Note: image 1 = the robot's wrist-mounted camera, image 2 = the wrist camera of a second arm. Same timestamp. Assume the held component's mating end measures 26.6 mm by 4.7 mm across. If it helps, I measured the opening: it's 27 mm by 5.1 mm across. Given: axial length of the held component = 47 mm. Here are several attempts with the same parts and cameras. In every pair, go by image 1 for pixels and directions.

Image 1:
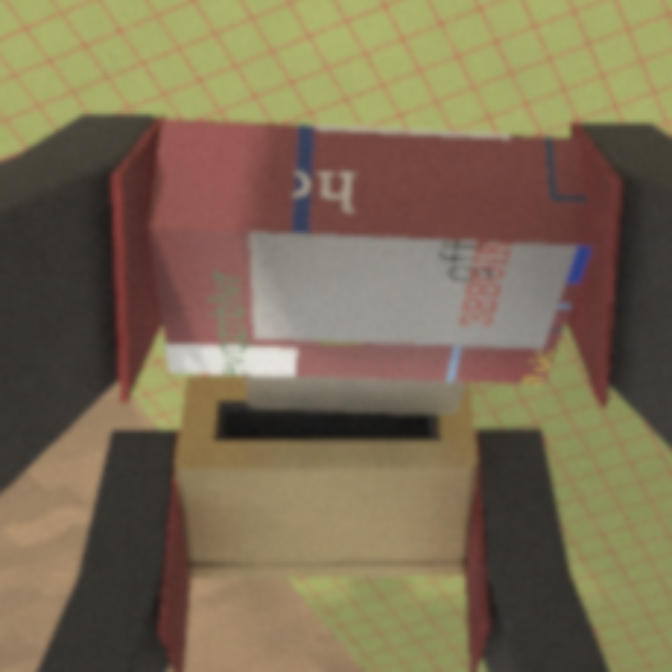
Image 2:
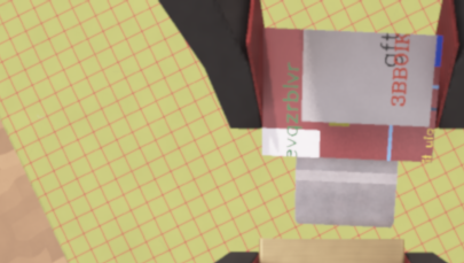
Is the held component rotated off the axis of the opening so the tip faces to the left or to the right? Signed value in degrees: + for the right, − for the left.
-2
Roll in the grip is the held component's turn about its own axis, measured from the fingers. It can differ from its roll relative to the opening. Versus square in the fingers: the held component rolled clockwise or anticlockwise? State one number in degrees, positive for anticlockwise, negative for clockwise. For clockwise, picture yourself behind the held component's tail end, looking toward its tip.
0
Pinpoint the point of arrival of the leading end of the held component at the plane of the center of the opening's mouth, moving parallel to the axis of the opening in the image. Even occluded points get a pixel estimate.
[353, 420]
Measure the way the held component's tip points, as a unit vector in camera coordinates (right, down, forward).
[-0.08, 0.59, 0.81]

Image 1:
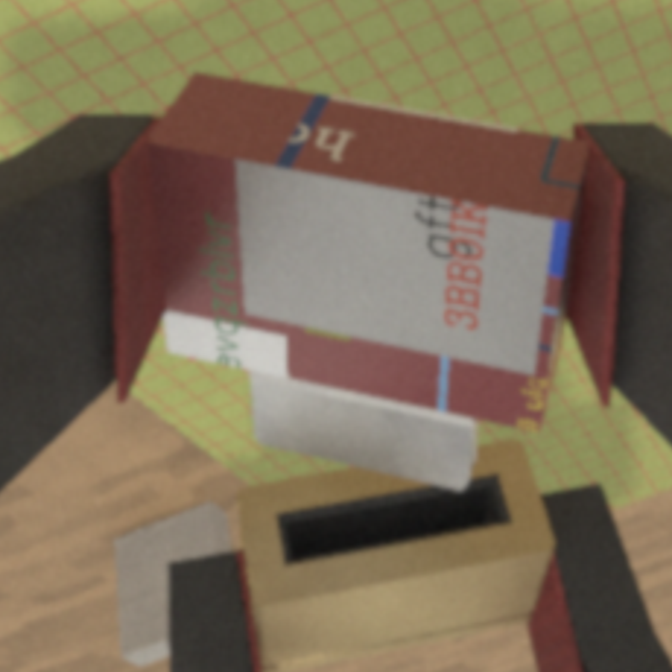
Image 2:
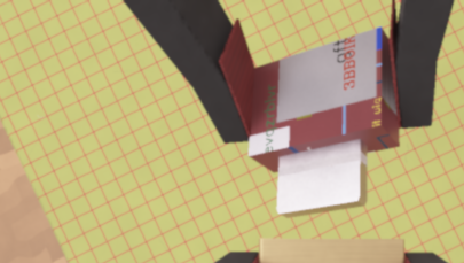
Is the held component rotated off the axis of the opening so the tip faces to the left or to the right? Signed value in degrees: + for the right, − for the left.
2
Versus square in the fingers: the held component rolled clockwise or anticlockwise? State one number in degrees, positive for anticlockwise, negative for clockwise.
-16
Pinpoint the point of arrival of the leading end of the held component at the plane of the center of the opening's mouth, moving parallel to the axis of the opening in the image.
[362, 489]
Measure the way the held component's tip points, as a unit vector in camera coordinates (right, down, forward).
[-0.03, 0.79, 0.61]

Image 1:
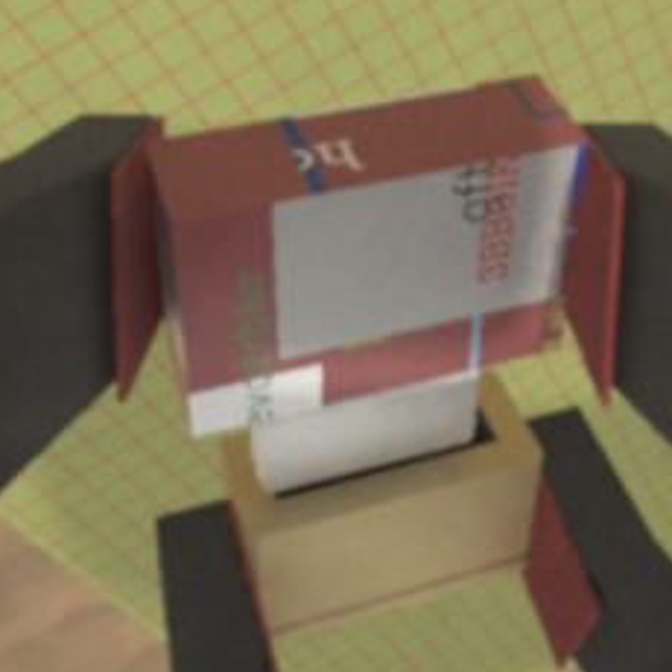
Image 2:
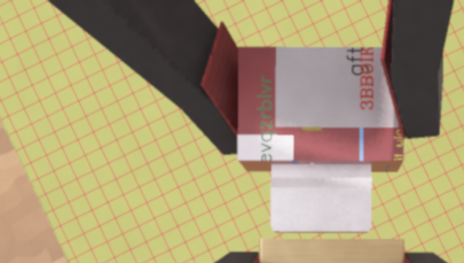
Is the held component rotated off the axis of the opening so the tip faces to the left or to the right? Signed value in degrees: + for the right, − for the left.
0
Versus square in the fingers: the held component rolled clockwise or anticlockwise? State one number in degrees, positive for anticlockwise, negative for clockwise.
19
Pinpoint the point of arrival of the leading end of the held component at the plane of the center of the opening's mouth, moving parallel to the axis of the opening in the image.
[364, 465]
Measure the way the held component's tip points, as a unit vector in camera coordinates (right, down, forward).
[-0.03, 0.79, 0.61]
